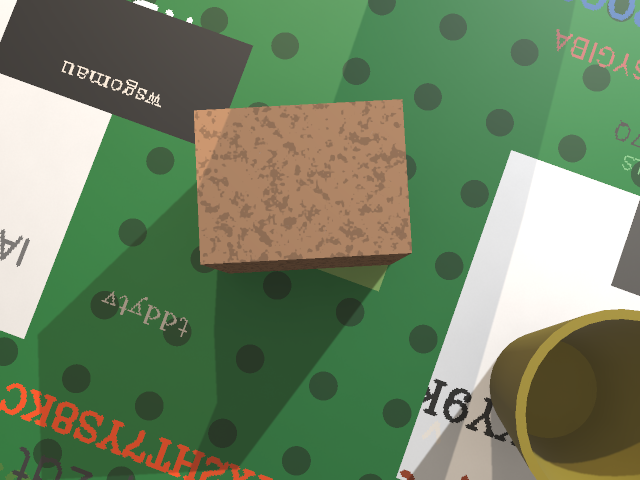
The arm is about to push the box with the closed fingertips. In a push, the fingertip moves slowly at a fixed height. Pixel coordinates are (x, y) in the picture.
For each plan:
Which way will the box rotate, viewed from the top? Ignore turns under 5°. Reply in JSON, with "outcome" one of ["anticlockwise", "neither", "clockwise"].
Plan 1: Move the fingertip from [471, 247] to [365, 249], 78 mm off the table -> {"outcome": "clockwise"}
